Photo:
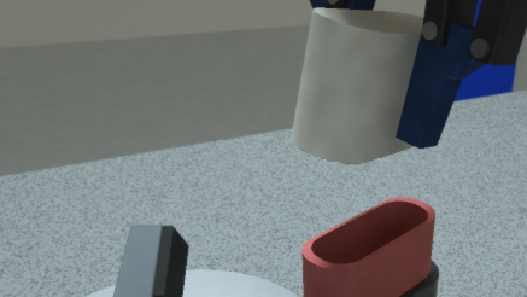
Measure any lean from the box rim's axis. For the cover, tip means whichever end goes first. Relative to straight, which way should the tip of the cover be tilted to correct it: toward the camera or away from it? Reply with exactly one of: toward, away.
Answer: away

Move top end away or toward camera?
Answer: toward

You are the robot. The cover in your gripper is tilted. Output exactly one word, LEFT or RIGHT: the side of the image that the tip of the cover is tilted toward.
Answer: LEFT

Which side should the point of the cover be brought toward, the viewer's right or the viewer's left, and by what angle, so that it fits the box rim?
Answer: The viewer's right, 10°

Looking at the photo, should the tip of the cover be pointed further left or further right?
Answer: It should be pointed further right.

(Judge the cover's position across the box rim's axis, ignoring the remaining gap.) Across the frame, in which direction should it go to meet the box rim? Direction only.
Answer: right

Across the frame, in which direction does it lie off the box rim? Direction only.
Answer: left

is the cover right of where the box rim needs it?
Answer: no
